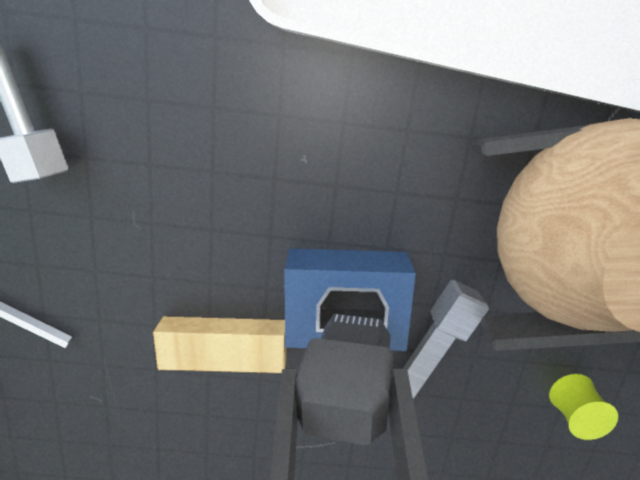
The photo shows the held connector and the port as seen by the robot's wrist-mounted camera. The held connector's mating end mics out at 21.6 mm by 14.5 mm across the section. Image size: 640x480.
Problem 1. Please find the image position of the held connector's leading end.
(357, 334)

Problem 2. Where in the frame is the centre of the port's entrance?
(352, 310)

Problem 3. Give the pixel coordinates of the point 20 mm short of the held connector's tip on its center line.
(346, 378)

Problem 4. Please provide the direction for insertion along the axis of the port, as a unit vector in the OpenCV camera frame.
[0.00, -0.36, 0.93]

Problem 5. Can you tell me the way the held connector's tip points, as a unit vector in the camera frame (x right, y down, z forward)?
[0.21, -0.45, 0.87]

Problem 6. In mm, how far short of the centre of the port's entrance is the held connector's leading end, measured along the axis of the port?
8.0 mm

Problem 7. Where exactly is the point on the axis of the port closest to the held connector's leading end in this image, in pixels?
(353, 323)

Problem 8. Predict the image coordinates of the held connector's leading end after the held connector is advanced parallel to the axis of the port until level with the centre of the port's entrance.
(355, 321)

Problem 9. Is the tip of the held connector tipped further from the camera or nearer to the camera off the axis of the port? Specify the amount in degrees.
Nearer, 5°

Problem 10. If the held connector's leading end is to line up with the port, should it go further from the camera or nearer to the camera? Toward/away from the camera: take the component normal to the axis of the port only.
Nearer

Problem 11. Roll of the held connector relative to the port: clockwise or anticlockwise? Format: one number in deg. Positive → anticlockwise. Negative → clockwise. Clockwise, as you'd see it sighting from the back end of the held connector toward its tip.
2

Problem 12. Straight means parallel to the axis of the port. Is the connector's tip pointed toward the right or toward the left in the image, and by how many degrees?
Toward the right, 12°

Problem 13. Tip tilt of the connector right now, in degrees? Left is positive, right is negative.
-12°
